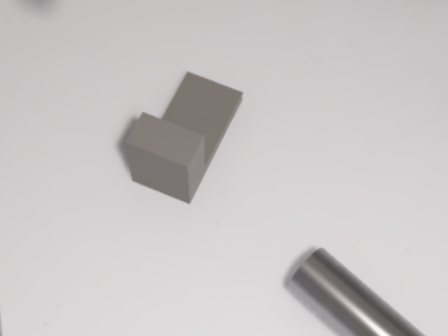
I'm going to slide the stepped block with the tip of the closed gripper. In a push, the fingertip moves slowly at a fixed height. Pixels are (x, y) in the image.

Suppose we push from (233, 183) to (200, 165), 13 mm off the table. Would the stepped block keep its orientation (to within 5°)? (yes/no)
yes
